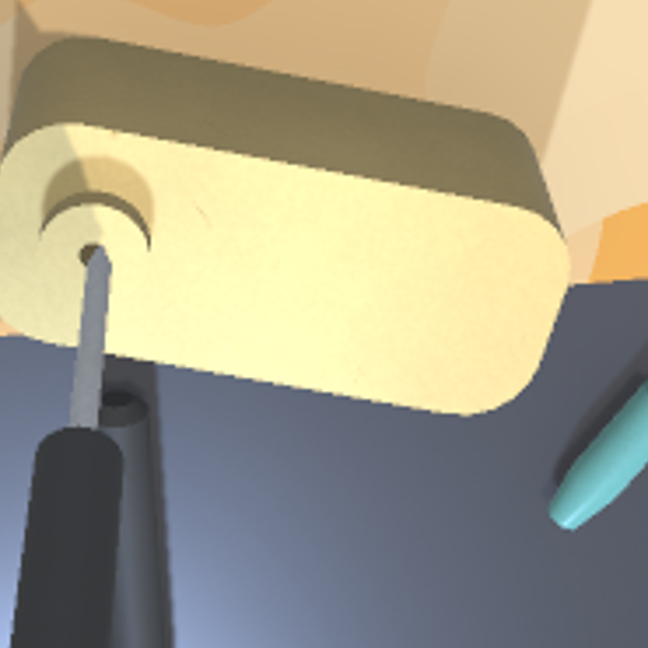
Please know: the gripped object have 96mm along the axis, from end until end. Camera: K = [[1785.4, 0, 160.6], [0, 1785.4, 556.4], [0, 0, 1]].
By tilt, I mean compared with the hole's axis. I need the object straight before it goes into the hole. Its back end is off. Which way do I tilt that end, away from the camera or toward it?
Toward the camera.

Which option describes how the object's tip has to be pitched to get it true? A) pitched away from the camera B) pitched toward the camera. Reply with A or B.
A

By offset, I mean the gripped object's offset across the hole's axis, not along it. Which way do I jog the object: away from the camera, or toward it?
away

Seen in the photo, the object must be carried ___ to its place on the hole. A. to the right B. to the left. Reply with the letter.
B

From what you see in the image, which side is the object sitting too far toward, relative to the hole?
The right
